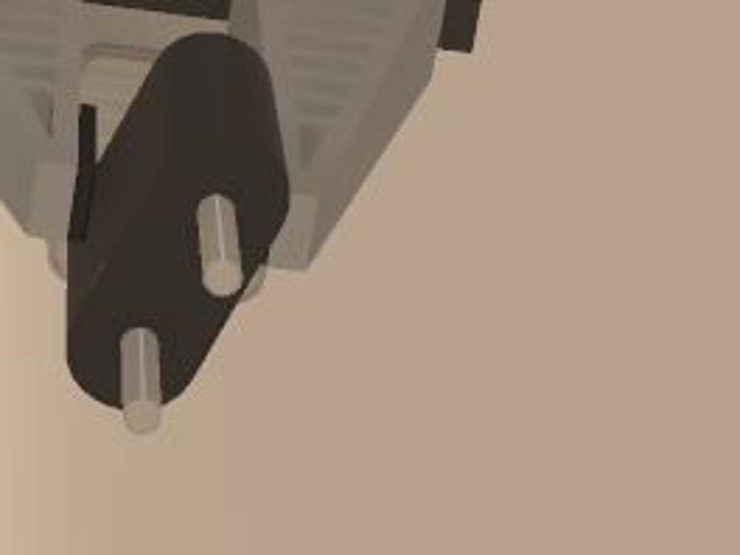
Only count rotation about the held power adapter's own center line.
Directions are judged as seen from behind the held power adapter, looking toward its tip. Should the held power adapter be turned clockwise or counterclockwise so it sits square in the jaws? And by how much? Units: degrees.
19.7 degrees clockwise

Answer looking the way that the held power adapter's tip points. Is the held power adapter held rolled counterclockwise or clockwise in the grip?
Counterclockwise

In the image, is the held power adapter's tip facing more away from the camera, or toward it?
Toward
